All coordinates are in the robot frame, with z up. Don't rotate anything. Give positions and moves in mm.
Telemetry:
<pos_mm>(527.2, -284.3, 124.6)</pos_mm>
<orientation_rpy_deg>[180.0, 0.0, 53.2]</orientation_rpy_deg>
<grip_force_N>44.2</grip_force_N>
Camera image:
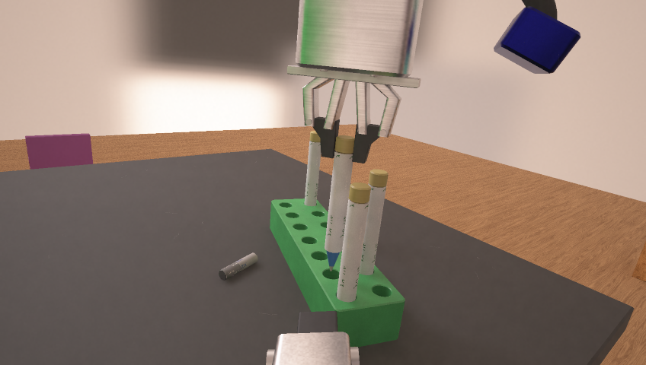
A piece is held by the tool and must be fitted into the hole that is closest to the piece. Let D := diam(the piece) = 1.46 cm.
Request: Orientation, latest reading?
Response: [180.0, 0.0, 53.2]
